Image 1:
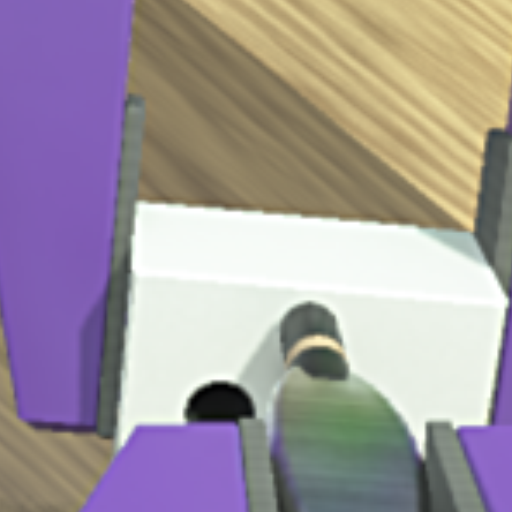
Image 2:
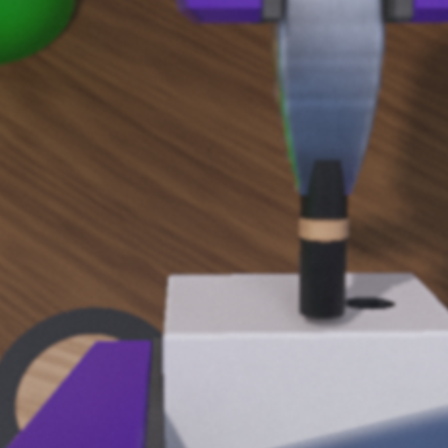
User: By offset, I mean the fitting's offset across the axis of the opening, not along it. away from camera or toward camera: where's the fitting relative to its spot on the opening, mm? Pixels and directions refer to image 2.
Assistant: toward camera, 8.2 mm

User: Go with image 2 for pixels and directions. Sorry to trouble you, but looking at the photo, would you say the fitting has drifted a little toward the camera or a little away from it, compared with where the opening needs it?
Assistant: toward

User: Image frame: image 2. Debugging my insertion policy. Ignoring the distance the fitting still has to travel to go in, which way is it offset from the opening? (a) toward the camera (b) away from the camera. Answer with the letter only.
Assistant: a

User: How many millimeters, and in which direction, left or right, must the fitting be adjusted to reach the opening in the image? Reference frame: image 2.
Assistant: 4.2 mm, right

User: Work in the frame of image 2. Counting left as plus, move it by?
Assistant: -4.2 mm
